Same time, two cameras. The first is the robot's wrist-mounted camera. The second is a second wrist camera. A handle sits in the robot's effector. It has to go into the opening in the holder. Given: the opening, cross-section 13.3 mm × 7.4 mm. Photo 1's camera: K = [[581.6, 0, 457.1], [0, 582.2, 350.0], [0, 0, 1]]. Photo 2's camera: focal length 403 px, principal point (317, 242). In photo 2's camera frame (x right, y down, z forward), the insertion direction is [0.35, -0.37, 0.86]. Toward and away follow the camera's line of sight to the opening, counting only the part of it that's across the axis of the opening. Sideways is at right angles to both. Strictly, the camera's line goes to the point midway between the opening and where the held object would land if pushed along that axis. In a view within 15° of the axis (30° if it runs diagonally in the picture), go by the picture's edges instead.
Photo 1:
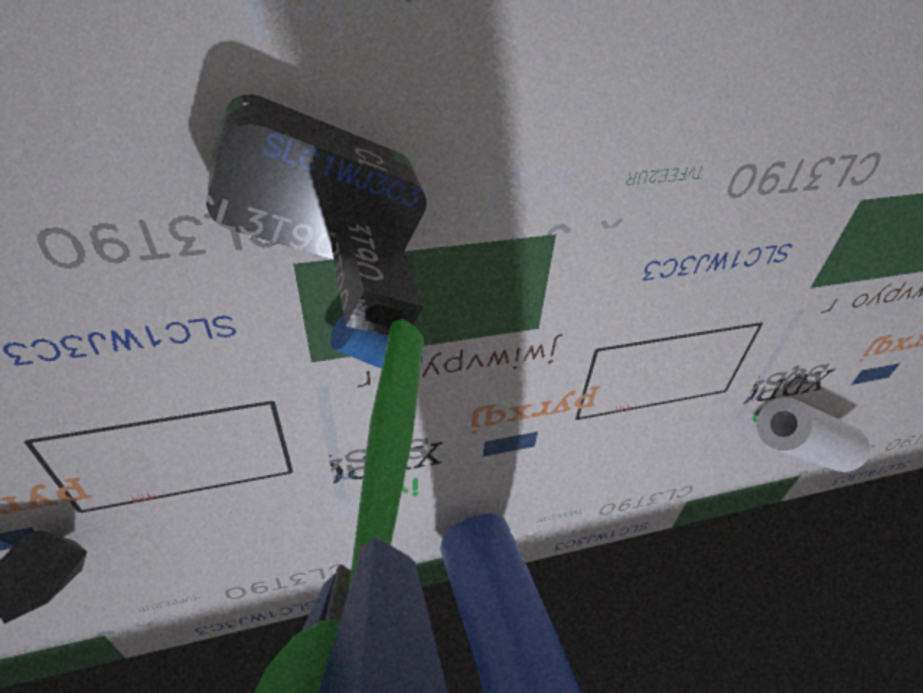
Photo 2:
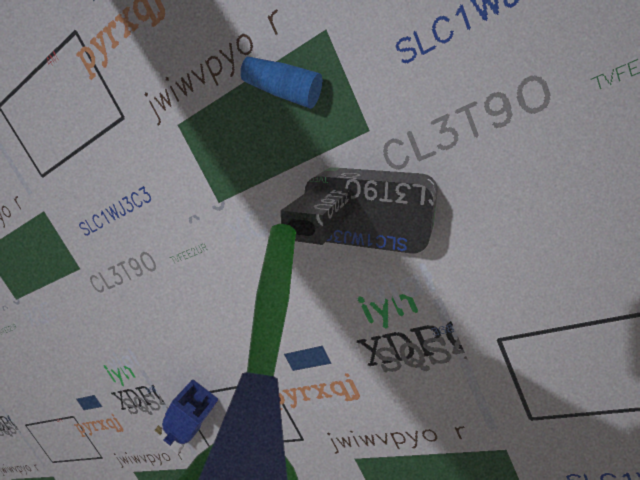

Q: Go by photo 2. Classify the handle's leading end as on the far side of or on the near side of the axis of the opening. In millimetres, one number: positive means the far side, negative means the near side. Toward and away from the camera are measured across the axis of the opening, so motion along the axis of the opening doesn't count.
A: 5.3

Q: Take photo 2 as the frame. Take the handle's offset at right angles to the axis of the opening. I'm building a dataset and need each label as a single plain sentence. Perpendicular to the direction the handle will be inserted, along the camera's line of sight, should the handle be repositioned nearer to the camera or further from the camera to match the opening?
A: It should be repositioned nearer to the camera.

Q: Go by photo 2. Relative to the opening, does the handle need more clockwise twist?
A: No.

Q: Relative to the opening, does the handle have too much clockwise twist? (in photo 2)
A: Yes.

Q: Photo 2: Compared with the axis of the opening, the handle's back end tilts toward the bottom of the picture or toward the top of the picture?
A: Down

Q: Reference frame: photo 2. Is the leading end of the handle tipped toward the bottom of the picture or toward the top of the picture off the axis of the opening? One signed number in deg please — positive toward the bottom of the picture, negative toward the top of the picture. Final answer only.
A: -18

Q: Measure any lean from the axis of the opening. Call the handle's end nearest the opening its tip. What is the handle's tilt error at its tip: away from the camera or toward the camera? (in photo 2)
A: The tip is off by 11° away from the camera.

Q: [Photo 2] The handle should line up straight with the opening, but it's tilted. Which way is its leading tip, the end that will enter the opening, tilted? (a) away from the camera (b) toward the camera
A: a

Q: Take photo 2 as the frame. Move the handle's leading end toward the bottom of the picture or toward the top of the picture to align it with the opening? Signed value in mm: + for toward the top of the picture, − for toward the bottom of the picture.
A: -5.1

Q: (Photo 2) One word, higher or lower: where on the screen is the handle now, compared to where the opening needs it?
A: higher

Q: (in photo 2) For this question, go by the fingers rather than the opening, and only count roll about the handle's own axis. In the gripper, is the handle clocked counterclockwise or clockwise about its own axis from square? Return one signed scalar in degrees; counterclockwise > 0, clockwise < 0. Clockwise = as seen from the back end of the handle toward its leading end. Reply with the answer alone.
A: 0

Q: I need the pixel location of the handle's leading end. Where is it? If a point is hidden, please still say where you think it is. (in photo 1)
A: (408, 327)

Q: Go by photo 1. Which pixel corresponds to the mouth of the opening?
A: (385, 316)

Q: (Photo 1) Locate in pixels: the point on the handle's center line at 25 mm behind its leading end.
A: (401, 369)

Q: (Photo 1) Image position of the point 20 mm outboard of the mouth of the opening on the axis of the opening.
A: (397, 361)

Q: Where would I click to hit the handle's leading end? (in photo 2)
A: (283, 227)

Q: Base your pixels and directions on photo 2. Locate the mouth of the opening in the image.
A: (301, 227)

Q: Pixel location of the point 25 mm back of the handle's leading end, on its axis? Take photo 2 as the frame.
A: (279, 256)

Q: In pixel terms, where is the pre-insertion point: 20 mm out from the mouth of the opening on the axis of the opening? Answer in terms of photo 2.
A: (282, 244)

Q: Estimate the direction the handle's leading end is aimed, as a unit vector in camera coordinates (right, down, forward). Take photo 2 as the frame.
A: [0.00, -0.49, 0.87]

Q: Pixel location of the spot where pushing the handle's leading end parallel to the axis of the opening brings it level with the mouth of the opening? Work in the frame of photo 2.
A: (286, 225)

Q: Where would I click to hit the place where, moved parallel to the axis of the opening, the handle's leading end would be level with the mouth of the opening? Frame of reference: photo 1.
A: (406, 321)
